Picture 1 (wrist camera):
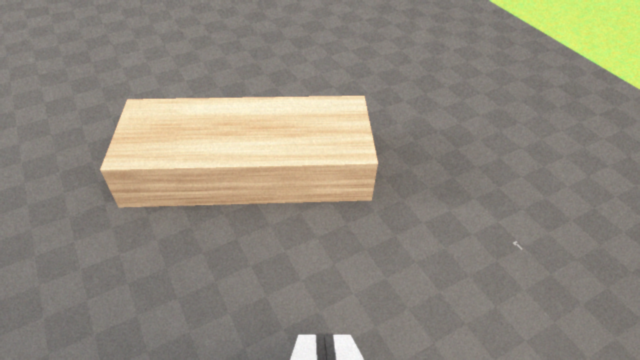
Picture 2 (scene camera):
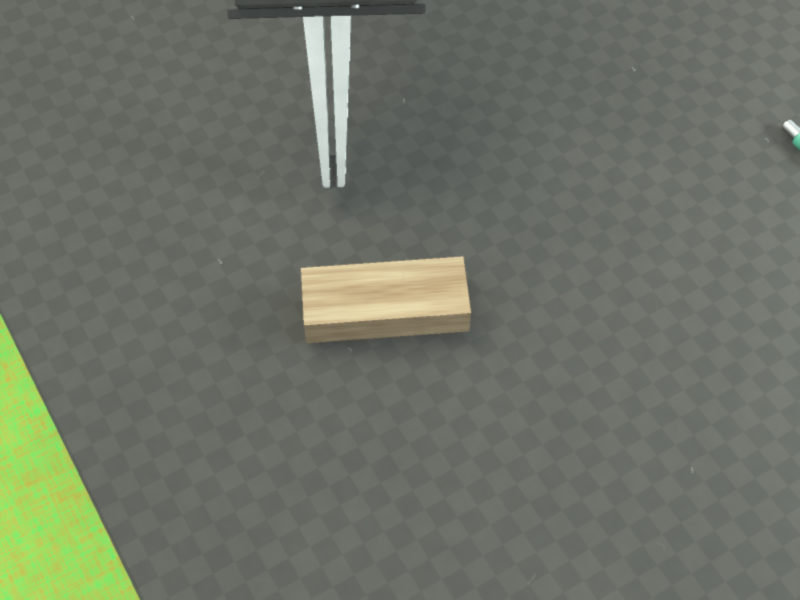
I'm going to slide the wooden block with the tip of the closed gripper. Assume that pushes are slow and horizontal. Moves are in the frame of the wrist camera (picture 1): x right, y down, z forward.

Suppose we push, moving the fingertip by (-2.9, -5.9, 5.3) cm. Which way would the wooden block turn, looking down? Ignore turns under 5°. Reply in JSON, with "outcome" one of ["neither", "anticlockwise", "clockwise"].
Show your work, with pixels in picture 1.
The push goes from (324, 350) to (247, 146).
In picture 1, it goes mostly up.
The center of mass is at (247, 148). Projected to the push's height, it's at (246, 140).
The push's line passes through the center of mass.
Pushing up, through the center of mass, slides it with almost no turn.
Answer: {"outcome": "neither"}

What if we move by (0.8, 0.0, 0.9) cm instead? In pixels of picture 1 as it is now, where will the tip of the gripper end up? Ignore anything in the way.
(352, 337)

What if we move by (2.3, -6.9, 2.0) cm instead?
(397, 103)
